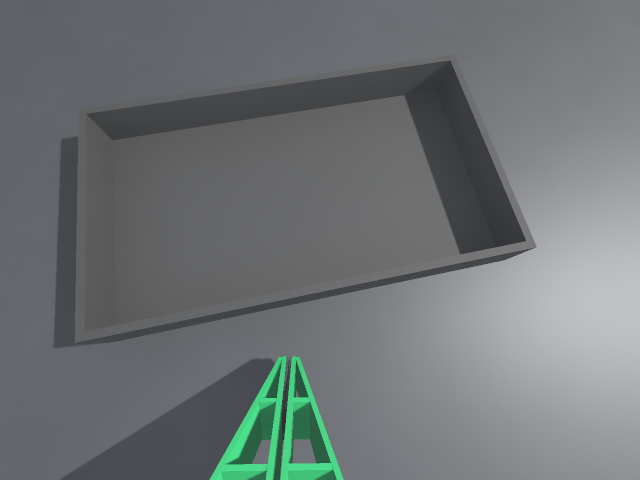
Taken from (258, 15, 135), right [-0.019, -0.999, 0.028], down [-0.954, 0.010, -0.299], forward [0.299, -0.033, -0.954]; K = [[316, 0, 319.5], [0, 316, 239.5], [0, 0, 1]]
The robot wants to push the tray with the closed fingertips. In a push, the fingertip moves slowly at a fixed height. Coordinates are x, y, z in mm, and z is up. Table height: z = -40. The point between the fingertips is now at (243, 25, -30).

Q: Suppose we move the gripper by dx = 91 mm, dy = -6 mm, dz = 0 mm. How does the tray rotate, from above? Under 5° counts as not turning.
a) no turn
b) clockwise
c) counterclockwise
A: a

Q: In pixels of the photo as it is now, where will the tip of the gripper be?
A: (301, 198)

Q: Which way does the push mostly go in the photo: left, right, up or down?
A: up

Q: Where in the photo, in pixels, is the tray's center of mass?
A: (297, 191)

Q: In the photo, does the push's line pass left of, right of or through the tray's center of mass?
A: Through it

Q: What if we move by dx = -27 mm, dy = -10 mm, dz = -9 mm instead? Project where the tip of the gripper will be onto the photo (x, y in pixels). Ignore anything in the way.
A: (310, 428)

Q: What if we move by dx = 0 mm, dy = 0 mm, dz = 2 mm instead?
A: (289, 372)

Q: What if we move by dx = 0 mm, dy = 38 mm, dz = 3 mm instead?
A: (208, 373)
